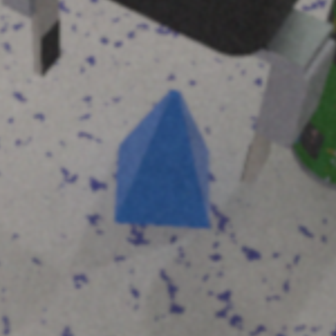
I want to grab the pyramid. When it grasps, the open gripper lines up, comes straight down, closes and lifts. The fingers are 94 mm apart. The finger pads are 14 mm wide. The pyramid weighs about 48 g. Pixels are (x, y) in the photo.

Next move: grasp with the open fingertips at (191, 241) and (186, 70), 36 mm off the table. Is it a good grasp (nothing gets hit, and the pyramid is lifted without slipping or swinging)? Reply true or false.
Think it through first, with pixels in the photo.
Way in: clear.
The fingers overlap it by 35 mm from their tips.
Width at the pads: 24 mm
Once gripped, the pads press on it about 15° from head-on.
Weight: about 48 g
Center of mass: (165, 162), 7 mm horizontally from the middle of where it's gripped
The pads can hold that.
Answer: true
